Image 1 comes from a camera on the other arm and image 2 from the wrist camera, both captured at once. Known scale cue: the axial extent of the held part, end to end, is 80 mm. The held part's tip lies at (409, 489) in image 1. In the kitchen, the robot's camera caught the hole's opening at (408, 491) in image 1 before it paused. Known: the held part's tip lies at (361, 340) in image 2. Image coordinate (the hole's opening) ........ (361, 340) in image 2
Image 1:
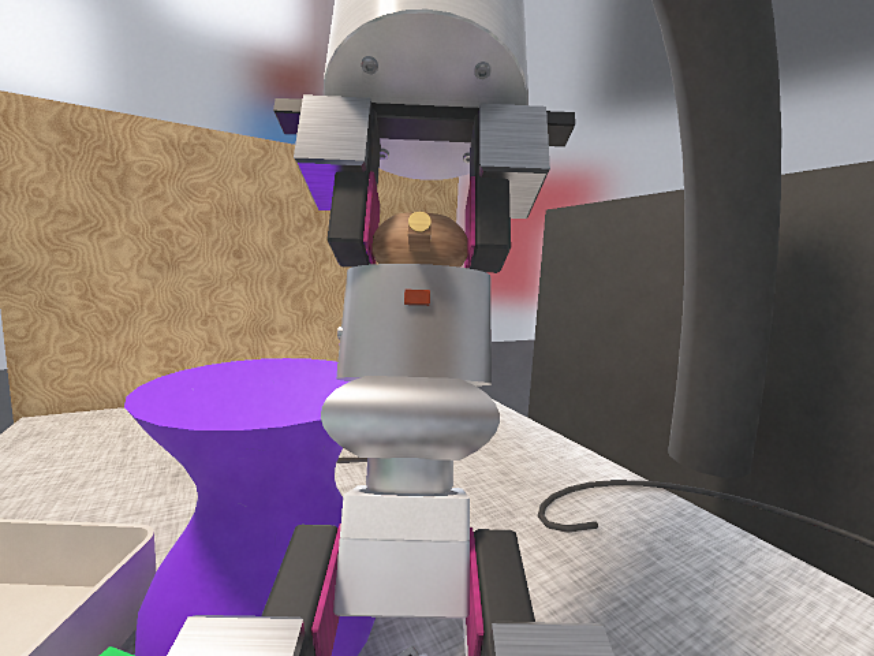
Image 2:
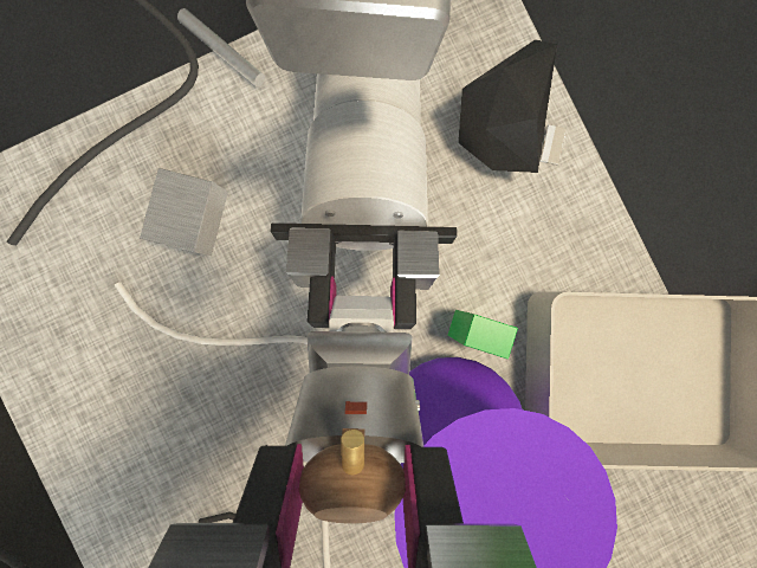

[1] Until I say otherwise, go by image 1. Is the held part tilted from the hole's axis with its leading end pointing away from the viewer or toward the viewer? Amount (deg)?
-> 0 degrees

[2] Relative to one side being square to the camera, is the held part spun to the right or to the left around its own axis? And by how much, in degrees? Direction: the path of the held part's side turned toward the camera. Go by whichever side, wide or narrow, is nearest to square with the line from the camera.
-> Left, 2 degrees
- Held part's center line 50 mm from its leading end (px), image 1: (417, 308)
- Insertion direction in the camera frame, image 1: [-0.03, 0.96, -0.29]
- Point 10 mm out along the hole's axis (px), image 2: (360, 353)
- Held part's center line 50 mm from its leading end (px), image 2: (356, 423)
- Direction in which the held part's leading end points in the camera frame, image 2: [-0.01, -0.41, 0.91]
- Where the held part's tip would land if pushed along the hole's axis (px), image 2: (361, 339)
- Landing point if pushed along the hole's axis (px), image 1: (409, 491)
